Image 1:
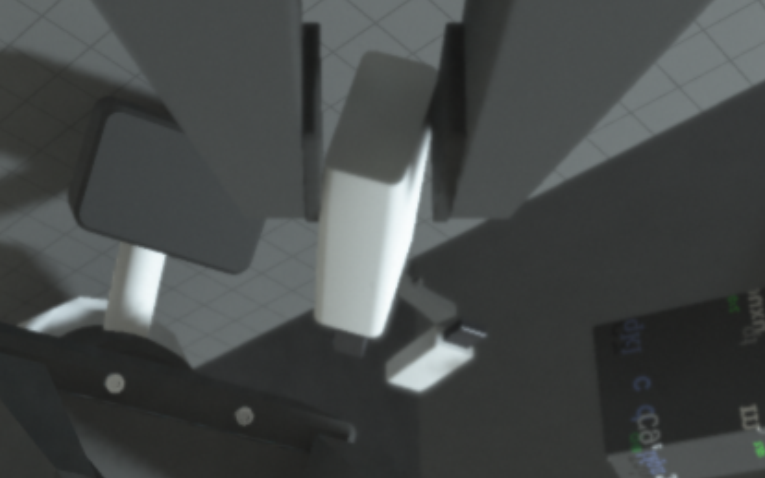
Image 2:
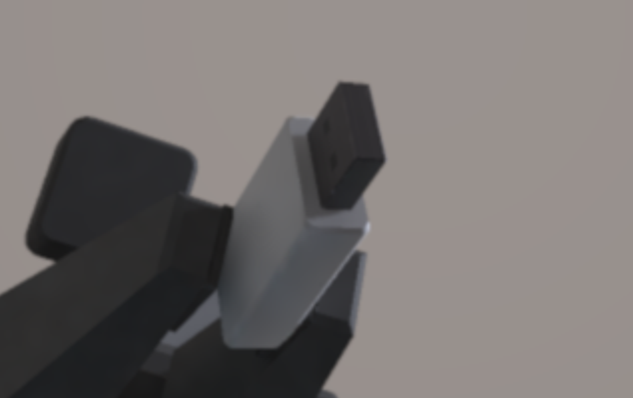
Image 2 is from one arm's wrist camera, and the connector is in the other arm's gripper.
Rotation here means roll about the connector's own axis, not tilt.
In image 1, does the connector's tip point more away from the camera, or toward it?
Away
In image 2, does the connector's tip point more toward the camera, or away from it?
Toward
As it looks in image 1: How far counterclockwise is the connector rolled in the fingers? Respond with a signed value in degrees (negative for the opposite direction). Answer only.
-16
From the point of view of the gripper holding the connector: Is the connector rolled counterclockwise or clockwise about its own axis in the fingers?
Clockwise
